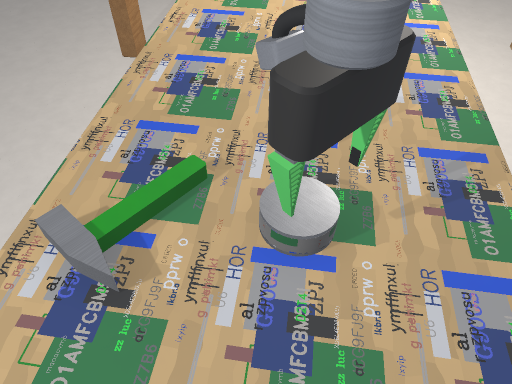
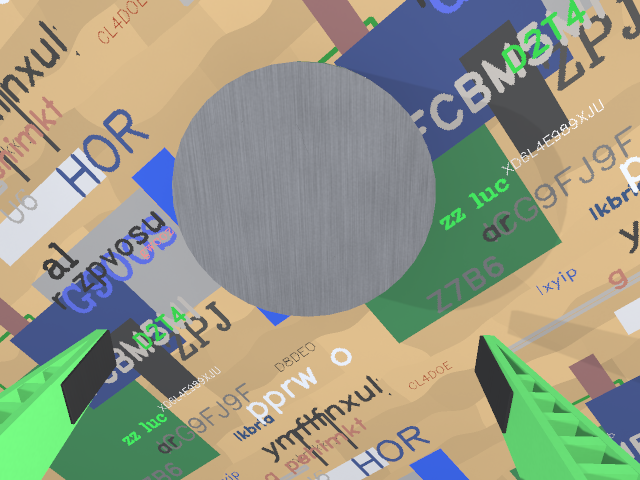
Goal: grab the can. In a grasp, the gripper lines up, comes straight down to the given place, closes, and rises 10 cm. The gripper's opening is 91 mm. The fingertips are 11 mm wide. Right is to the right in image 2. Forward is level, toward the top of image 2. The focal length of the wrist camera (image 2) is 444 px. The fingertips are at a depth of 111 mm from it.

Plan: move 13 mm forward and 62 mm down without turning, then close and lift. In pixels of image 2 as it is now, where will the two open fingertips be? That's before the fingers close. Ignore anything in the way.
(186, 220) and (432, 221)

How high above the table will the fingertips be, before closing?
18 mm

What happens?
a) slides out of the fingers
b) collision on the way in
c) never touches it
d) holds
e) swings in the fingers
d

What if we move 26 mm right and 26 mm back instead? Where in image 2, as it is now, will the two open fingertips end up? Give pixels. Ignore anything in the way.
(224, 428) and (563, 435)

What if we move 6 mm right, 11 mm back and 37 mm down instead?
(188, 309) and (458, 313)

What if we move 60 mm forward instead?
(62, 100) and (517, 99)
